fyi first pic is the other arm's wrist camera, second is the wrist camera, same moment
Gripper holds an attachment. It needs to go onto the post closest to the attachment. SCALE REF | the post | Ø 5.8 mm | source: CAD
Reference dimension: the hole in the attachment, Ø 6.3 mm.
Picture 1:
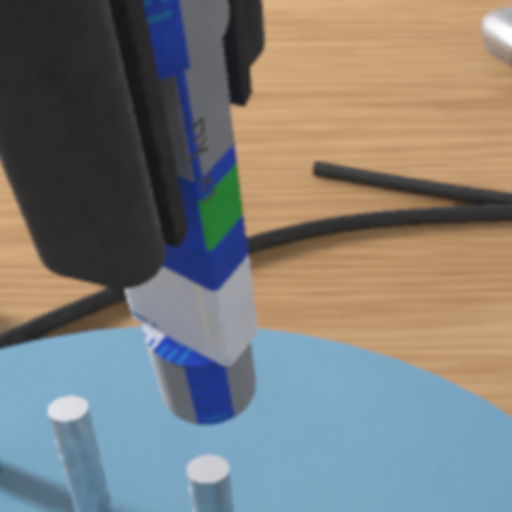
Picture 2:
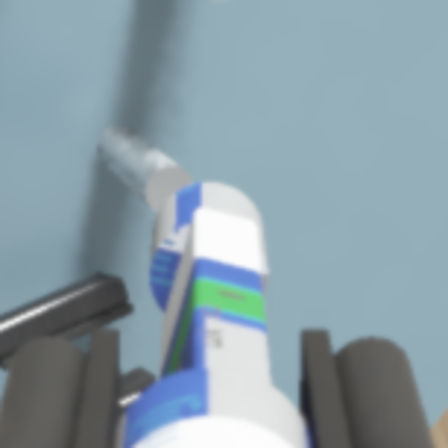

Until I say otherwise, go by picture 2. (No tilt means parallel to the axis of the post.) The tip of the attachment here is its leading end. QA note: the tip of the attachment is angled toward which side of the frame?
Right
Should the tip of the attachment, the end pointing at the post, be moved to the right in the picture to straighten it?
No
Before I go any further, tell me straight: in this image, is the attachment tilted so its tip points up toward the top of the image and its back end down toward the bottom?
Yes
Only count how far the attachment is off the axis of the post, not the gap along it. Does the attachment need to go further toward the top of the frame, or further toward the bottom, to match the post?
Further toward the top
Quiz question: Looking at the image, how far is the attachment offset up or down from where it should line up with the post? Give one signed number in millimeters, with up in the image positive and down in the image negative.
-1.5 mm
